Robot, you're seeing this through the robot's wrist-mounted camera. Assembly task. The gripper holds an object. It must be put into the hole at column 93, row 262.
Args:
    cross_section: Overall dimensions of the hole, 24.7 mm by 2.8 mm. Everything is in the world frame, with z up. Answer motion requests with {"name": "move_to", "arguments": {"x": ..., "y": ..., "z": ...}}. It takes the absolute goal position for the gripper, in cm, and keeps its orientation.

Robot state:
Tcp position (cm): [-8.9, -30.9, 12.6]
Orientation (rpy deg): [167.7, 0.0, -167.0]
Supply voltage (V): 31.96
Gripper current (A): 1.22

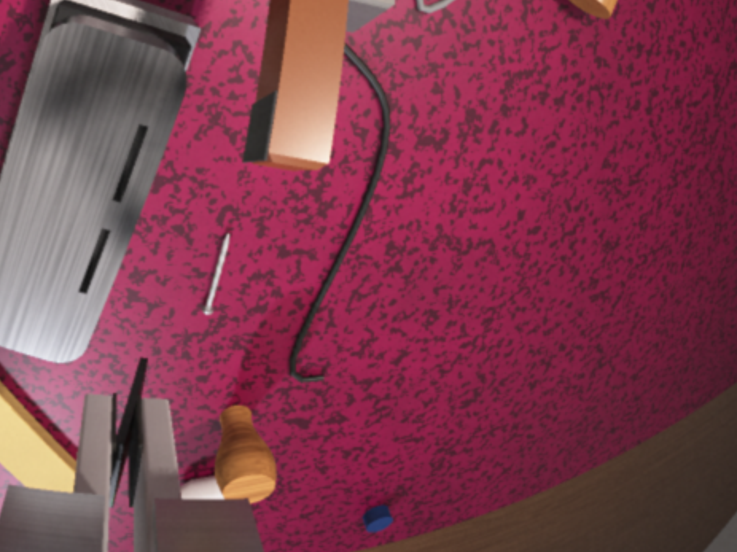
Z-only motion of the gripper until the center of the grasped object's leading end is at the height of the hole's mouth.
{"name": "move_to", "arguments": {"x": -8.9, "y": -30.9, "z": 8.8}}
